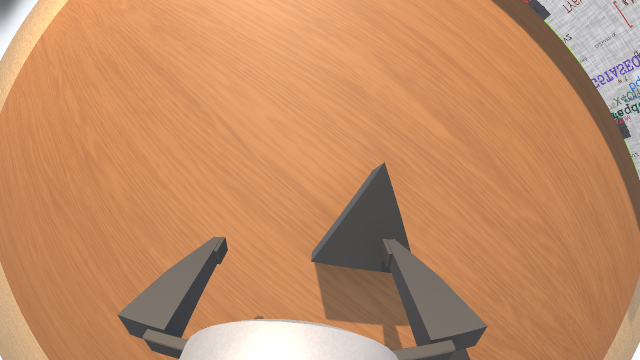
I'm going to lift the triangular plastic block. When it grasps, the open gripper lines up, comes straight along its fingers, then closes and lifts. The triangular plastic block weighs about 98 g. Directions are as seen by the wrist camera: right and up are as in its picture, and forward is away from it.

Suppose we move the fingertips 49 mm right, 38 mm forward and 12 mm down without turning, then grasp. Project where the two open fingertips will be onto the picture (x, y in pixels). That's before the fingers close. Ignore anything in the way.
[304, 248] and [425, 244]

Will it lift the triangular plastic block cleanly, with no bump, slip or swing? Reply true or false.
true
